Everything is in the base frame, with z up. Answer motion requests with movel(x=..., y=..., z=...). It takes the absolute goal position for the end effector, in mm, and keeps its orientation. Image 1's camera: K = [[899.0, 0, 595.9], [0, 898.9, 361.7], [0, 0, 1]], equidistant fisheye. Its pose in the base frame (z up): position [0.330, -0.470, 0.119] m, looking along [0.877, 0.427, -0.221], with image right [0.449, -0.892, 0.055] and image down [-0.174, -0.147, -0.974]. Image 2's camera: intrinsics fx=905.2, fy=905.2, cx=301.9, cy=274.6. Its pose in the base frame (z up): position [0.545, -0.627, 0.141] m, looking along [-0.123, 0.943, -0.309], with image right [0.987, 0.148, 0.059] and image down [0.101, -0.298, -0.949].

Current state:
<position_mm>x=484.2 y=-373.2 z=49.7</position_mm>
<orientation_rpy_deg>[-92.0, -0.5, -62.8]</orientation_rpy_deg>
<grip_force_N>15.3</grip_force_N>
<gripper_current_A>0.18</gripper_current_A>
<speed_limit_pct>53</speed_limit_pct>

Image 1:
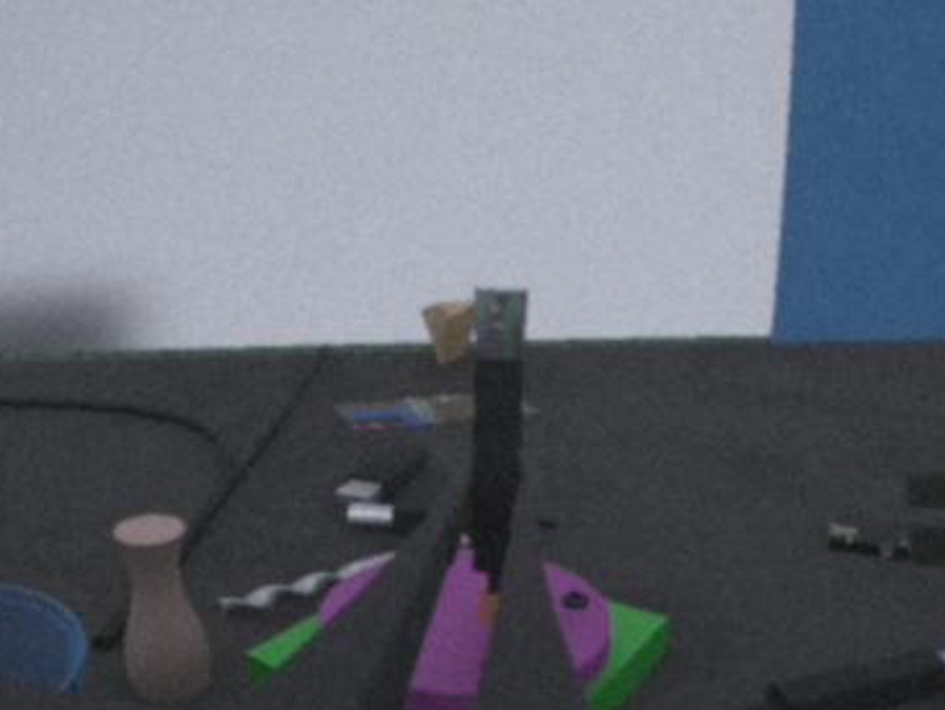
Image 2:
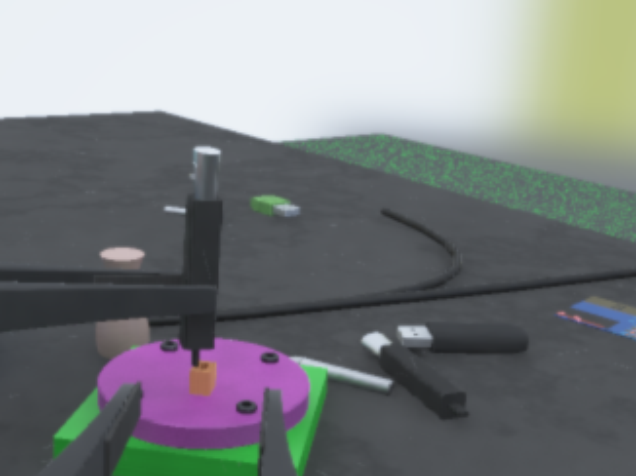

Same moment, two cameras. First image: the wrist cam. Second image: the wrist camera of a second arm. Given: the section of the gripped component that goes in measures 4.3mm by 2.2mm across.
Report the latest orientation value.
[-92.0, -0.5, -62.8]
